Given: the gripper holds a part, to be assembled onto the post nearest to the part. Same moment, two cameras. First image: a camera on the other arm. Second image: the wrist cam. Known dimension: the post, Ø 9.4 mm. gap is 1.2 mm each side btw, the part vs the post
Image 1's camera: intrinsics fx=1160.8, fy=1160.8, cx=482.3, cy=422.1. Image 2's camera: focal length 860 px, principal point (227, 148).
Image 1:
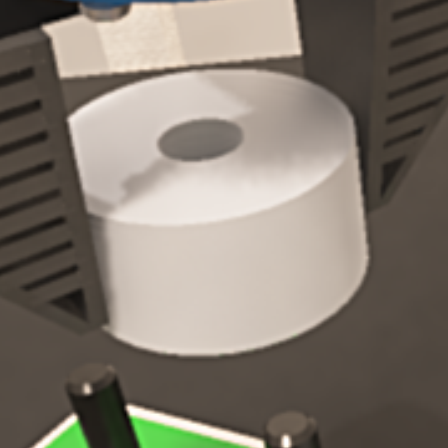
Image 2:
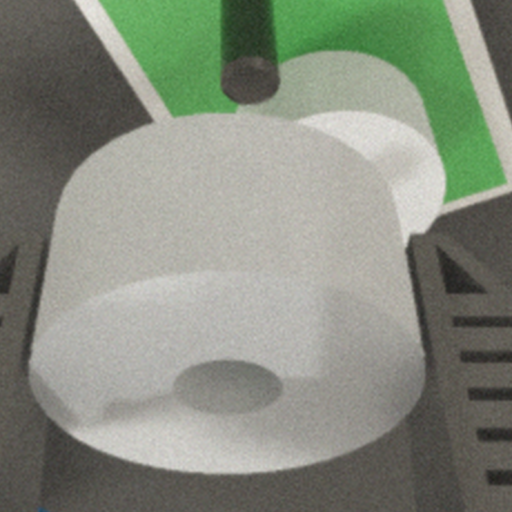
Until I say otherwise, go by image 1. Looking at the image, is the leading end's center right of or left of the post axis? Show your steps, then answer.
Leading end at (226, 266), post at (287, 424)
Gap along the axis ≈ 32.1 mm
Pushed straight on, it lands at (269, 434)
Its miss has a component of 20.0 px left
Scale that way ≈ 6.06 px/mm
Offset = 20.0 / 6.06 = 3.3 mm
=> Left

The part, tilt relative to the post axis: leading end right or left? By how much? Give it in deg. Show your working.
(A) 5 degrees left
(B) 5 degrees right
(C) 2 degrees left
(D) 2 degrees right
Leading end at (226, 266)
20 mm back along its center line: (202, 147)
If it were straight, that would be at (195, 141)
The difference has a component of 5.9 px right
At about 7.33 px/mm, that's 5.9 / 7.33 = 0.8 mm
Its back end leans asin(0.8 / 20) = 2° that way, so its leading end points left
=> C

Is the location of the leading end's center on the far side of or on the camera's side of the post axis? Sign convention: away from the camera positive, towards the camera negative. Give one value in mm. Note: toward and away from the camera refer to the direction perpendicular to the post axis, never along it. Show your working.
Image 1: leading end at (226, 266), post at (287, 424)
Image 2: leading end at (227, 234), post at (250, 86)
Let g be the gap along the axis, d the offset away from image 1's camera, and s the offset to the right in image 1
s ≈ -3.3 mm
In image 1 it looks 25.1 mm out along the axis: 0.81 g + 0.58 d + 0.01 s = 25.1
In image 2 it looks 18.4 mm out along the axis: 0.57 g - 0.74 d + 0.35 s = 18.4
Solving: g = 32.2 mm, d = -1.6 mm
=> -1.6

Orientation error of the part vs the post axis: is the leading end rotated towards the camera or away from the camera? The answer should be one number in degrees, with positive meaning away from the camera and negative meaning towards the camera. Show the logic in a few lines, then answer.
Leading end at (226, 266)
20 mm back along its center line: (202, 147)
If it were straight, that would be at (195, 141)
The difference has a component of 6.2 px towards the camera
At about 2.8 px/mm, that's 6.2 / 2.8 = 2.2 mm
Its back end leans asin(2.2 / 20) = 6° that way, so its leading end points away from the camera
=> +6
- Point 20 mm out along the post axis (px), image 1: (263, 324)
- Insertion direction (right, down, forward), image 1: [0.09, 0.79, 0.61]
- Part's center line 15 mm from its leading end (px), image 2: (227, 338)
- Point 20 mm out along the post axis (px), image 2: (254, 169)
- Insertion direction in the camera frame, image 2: [0.00, -0.63, 0.78]
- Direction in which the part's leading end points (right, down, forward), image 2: [0.00, -0.71, 0.70]
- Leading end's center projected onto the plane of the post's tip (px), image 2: (226, 87)
